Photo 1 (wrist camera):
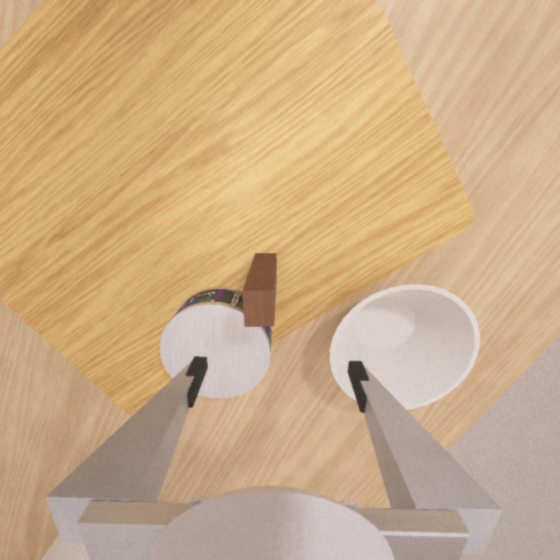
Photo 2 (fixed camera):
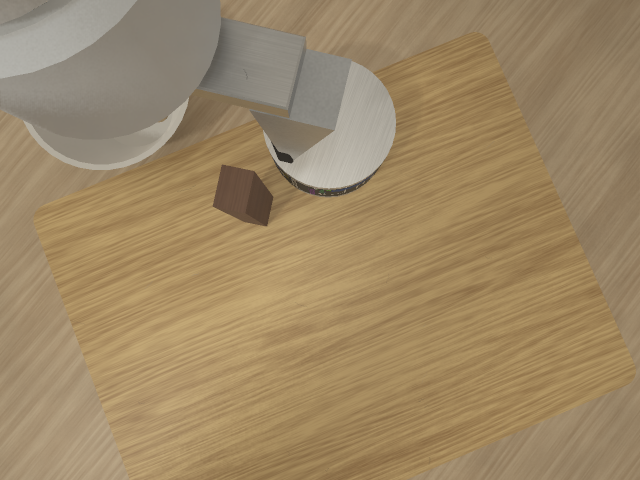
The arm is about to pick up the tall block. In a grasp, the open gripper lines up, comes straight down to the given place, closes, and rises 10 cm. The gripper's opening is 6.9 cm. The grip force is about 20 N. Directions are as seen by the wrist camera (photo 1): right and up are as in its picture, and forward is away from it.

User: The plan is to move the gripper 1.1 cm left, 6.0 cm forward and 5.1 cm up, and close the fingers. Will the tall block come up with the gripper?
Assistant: Yes.

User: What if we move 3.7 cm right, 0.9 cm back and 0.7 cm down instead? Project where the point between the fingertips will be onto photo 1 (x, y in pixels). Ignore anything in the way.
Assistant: (357, 385)

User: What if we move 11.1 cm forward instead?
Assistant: (278, 327)

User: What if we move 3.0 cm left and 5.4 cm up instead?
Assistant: (217, 254)

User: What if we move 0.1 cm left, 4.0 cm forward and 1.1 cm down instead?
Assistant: (276, 364)
